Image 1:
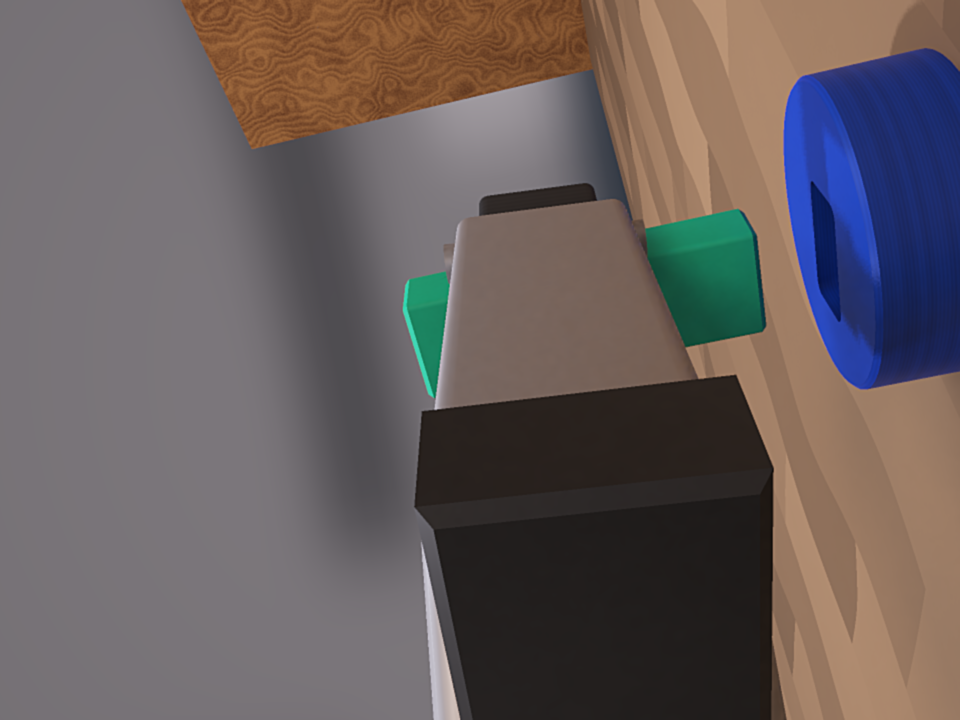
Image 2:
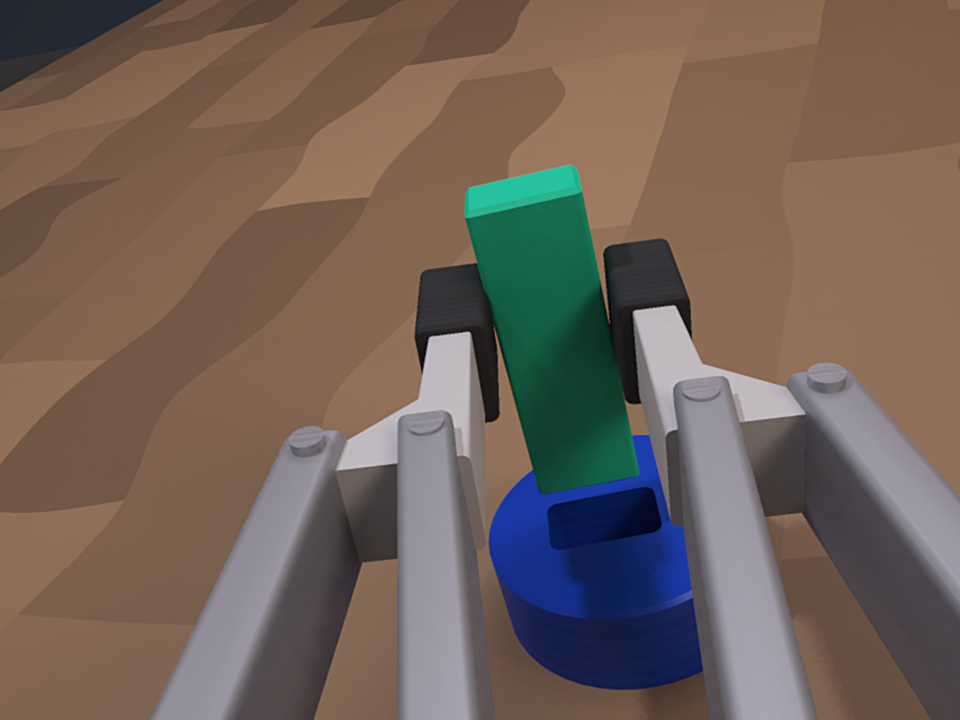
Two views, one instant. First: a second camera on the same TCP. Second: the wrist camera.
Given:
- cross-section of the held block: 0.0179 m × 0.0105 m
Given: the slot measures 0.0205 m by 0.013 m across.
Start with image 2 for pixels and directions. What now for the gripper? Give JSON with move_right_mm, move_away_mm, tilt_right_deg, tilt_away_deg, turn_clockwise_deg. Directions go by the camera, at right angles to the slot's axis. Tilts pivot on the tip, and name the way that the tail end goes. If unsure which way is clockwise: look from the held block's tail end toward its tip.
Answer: {"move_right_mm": 0.8, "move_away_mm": -0.6, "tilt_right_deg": 0, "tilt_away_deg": 0, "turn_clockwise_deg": 0}
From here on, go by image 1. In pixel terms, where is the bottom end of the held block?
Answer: [755, 269]
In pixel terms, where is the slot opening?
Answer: [825, 251]
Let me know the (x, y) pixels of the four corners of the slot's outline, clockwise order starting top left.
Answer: [809, 176], [833, 209], [841, 327], [818, 289]
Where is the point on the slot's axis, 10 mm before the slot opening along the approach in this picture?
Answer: [761, 265]
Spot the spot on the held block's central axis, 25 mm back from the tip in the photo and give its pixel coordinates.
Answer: [600, 301]
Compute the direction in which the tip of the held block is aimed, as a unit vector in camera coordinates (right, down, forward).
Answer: [0.97, -0.20, -0.11]
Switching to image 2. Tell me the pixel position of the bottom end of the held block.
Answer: [587, 470]
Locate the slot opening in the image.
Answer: [602, 517]
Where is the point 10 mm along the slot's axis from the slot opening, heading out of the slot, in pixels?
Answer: [593, 475]
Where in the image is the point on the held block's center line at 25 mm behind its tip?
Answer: [560, 354]
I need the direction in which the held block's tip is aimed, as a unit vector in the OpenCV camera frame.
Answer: [0.24, 0.83, 0.51]
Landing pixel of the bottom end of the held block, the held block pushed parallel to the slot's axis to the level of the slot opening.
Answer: [598, 516]
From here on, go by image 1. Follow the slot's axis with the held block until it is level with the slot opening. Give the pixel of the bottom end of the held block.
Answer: [824, 254]
